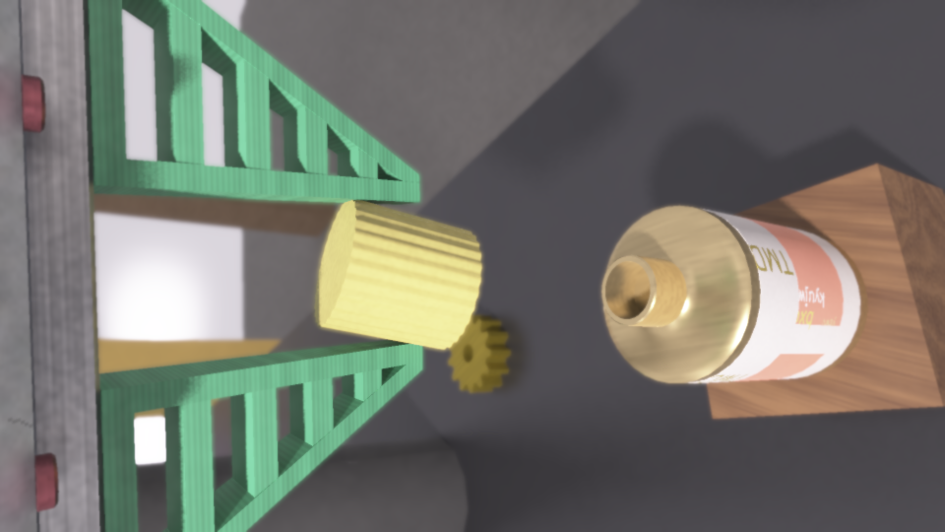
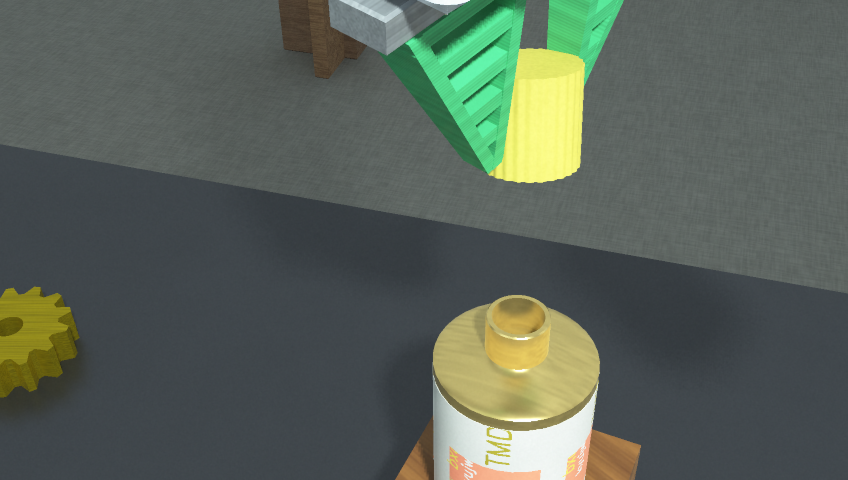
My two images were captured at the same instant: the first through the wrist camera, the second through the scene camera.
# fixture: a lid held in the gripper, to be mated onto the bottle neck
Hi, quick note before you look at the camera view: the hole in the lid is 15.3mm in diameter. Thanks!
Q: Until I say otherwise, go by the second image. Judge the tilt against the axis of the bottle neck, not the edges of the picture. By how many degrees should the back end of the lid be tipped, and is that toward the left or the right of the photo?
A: 2°, toward the right.

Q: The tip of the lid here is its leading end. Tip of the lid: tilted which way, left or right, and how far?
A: 2° to the right

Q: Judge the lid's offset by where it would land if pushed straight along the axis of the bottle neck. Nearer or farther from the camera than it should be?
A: nearer

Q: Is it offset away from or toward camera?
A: Toward

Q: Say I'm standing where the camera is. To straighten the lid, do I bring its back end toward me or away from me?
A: Toward
